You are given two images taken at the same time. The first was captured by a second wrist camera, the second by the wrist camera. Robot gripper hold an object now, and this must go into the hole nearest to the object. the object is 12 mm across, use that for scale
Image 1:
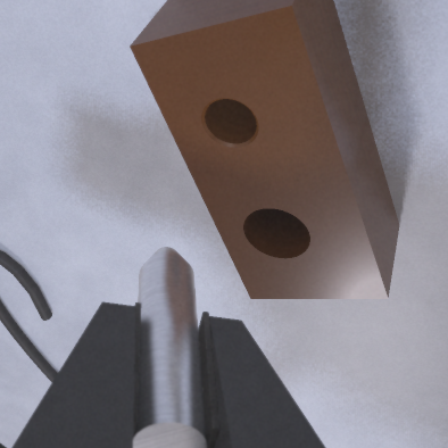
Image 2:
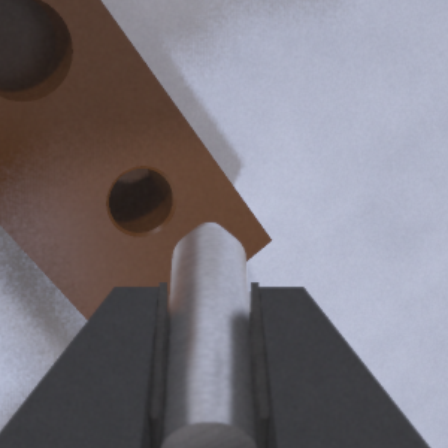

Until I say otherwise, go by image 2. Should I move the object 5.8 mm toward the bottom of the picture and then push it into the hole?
Not yet. Swing the object's rear end 18° right and 15° toward the top of the picture, pivoting on its tip. Then make that move, and push it straight in.
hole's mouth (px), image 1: (229,123)
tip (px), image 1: (166,256)
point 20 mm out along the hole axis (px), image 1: (206,169)
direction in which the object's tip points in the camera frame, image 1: [0.00, -0.50, 0.86]
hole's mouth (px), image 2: (142,201)
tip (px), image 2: (209,236)
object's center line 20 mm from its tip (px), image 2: (209,308)
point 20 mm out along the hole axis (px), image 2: (168,227)
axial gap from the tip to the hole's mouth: 45.4 mm
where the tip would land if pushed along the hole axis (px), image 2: (140,175)
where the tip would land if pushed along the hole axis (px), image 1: (225,139)
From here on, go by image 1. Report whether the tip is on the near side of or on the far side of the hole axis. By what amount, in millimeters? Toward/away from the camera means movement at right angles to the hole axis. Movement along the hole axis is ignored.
5.7 mm to the far side
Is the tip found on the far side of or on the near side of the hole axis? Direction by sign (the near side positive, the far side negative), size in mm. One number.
-5.7
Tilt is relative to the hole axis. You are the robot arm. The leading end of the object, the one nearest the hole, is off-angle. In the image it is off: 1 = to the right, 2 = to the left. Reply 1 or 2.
2
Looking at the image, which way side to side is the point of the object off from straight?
Left
